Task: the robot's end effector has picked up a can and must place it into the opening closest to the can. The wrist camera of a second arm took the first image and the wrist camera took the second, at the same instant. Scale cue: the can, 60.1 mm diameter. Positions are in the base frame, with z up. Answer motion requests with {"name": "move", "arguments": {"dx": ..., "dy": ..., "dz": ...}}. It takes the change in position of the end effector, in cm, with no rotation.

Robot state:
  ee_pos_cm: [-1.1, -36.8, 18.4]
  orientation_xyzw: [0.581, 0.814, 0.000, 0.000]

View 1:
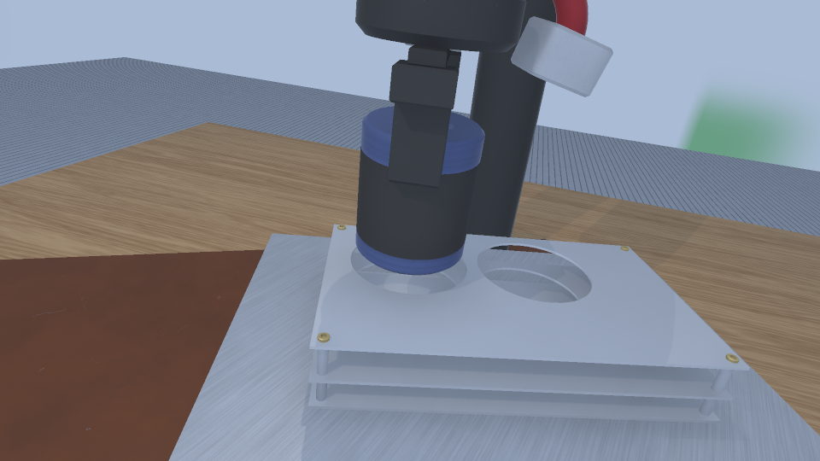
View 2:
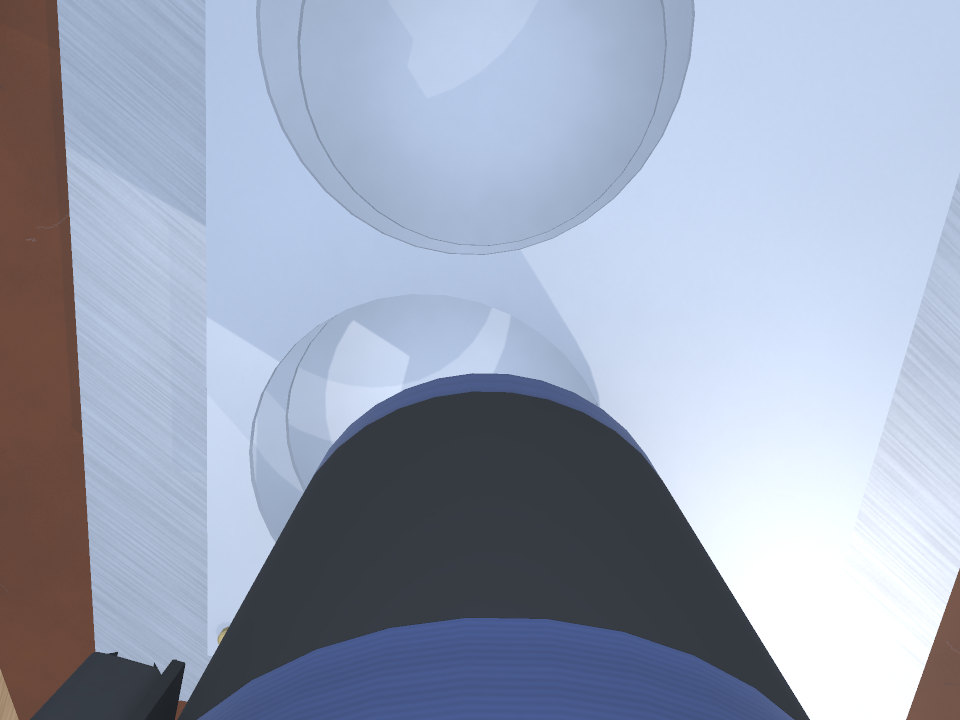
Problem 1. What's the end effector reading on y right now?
-36.8 cm
